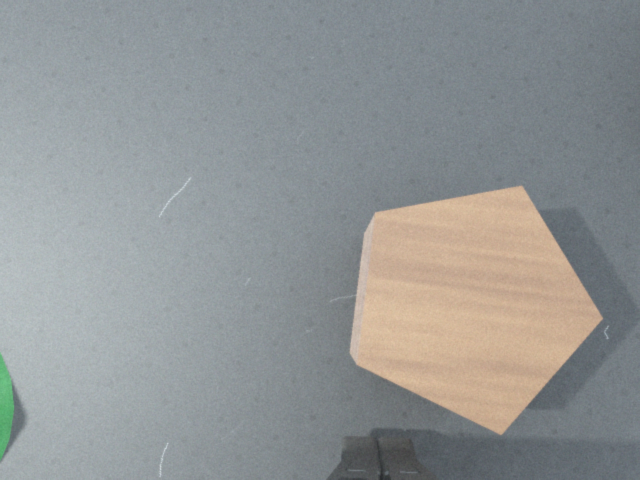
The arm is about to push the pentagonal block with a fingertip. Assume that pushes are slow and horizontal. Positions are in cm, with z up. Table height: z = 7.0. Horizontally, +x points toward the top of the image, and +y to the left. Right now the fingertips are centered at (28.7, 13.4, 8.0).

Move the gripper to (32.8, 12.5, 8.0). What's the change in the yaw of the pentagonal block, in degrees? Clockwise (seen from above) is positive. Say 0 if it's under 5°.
8

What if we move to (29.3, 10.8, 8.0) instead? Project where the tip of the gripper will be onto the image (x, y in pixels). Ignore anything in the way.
(460, 438)

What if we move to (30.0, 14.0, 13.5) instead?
(372, 465)
